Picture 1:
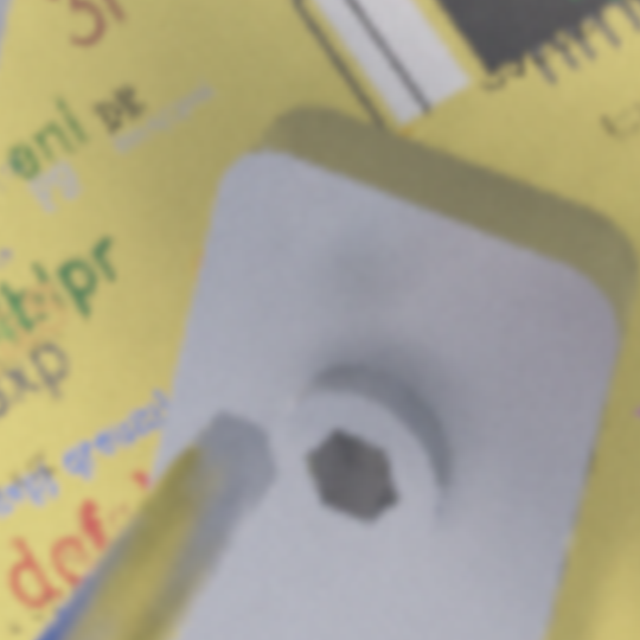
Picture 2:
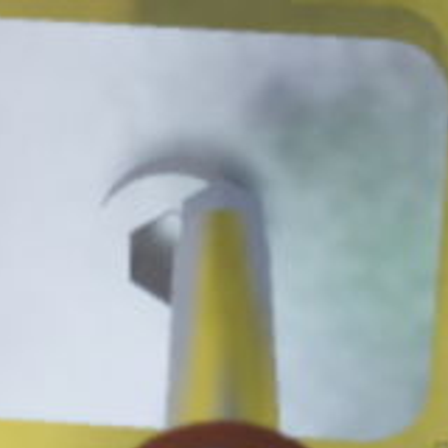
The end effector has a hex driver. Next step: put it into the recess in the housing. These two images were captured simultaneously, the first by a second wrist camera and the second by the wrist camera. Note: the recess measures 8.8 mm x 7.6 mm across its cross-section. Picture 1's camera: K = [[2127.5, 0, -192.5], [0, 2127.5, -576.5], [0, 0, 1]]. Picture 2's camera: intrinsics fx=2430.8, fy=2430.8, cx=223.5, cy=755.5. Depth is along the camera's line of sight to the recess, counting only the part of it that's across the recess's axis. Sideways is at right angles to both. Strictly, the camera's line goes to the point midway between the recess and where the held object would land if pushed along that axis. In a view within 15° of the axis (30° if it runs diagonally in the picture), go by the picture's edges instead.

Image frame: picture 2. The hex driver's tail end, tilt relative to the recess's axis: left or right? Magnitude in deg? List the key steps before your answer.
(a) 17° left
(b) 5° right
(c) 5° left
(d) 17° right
Tip at [222, 221]
30 mm back along its center line: [222, 336]
If it were straight, that would be at [189, 325]
The difference has a component of 34.6 px right
At about 13.16 px/mm, that's 34.6 / 13.16 = 2.6 mm
Its tail end leans asin(2.6 / 30) = 5° that way, so its tip points left
Answer: b

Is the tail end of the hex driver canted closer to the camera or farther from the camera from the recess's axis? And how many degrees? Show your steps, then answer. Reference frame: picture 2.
Tip at [222, 221]
30 mm back along its center line: [222, 336]
If it were straight, that would be at [189, 325]
The difference has a component of 0.1 px farther from the camera
At about 12.65 px/mm, that's 0.1 / 12.65 = 0.0 mm
Its tail end leans asin(0.0 / 30) = 0° that way
Answer: 0°

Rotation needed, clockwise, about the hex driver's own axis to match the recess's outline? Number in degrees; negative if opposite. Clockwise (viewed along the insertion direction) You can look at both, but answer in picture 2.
2

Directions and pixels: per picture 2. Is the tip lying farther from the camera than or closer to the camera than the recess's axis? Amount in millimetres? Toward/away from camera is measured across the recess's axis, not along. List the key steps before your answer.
Picture 2: tip at [222, 221], recess at [171, 259]
Picture 1: tip at [236, 454], recess at [351, 478]
Let g be the gap along the axis, d the offset away from picture 2's camera, and s the offset to the right in picture 2
s ≈ 3.2 mm
In picture 2 it looks -4.6 mm out along the axis: 0.29 g + 0.96 d - 0.02 s = -4.6
In picture 1 it looks 4.3 mm out along the axis: 0.48 g + 0.06 d - 0.88 s = 4.3
Solving: g = 16.0 mm, d = -9.6 mm
Answer: Closer, 9.6 mm
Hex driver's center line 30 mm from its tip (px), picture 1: [141, 591]
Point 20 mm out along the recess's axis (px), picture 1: [296, 577]
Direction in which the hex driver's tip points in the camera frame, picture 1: [0.43, 0.08, 0.90]
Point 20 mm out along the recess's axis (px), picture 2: [148, 322]
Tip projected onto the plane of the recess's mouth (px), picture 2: [236, 176]
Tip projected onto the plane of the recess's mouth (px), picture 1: [283, 385]
